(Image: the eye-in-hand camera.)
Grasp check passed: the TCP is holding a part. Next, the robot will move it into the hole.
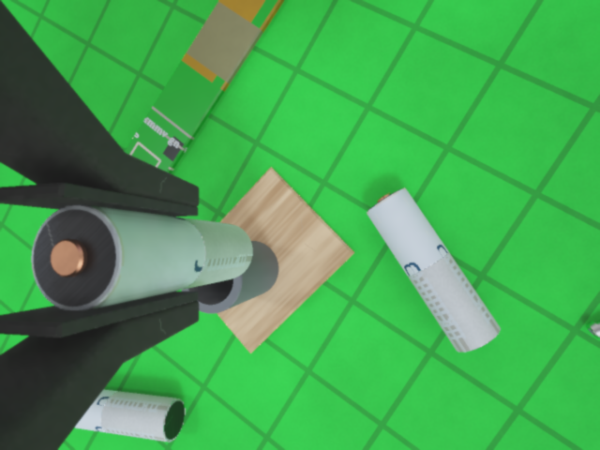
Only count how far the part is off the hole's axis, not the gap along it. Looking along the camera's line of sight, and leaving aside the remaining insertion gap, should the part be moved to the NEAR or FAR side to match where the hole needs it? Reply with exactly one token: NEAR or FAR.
FAR
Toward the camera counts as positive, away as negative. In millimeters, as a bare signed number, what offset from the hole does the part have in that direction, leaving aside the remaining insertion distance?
10.1
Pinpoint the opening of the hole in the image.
[209, 278]
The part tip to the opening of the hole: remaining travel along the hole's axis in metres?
0.0069 m
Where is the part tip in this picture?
[227, 251]
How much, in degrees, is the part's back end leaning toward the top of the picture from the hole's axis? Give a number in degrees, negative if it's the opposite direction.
1.5
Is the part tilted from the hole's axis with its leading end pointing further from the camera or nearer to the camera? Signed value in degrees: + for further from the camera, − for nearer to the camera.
2.6
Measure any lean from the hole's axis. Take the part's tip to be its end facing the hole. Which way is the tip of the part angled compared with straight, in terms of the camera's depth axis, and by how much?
Away from the camera, 2.6°
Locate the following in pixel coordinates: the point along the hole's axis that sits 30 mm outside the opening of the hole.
[138, 295]
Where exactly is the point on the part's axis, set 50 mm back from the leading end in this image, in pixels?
[73, 257]
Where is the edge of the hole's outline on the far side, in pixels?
[186, 282]
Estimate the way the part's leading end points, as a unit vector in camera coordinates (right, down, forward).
[0.22, 0.05, 0.97]
